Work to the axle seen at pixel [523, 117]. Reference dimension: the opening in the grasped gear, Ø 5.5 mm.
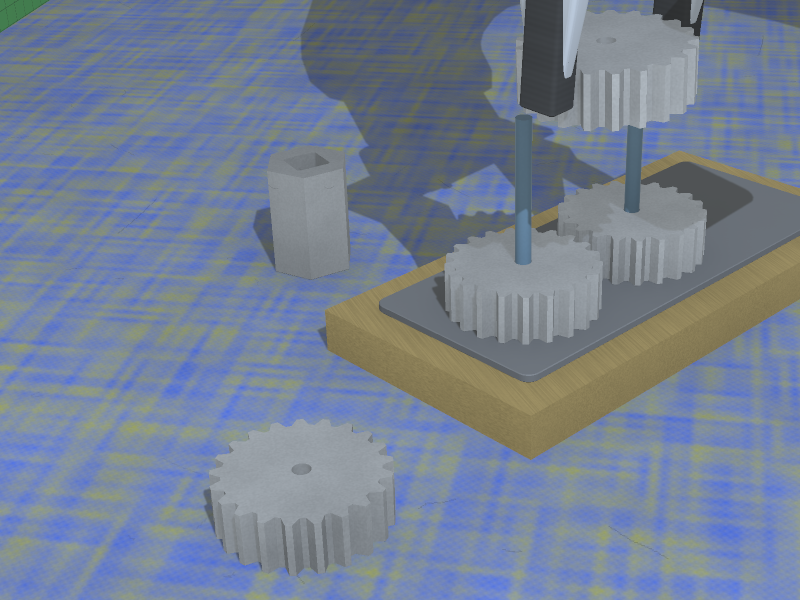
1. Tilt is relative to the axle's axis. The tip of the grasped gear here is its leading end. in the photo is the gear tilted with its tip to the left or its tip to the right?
right
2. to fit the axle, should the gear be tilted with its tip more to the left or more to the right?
left
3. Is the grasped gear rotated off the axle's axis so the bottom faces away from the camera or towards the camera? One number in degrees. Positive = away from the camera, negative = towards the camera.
3
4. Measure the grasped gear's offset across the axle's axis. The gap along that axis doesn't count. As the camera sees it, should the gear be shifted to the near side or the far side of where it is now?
the far side
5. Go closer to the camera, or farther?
Farther.
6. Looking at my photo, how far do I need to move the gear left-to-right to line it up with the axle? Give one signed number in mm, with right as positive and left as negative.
-24 mm
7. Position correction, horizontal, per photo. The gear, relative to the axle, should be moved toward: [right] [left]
Left
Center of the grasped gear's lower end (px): (606, 95)
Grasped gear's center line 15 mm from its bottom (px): (606, 44)
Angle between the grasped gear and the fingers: 5 deg
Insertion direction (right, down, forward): [0.04, 0.88, 0.47]
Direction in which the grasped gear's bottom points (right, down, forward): [0.07, 0.86, 0.51]
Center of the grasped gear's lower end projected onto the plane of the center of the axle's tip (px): (604, 143)
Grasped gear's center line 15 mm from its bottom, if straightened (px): (607, 43)
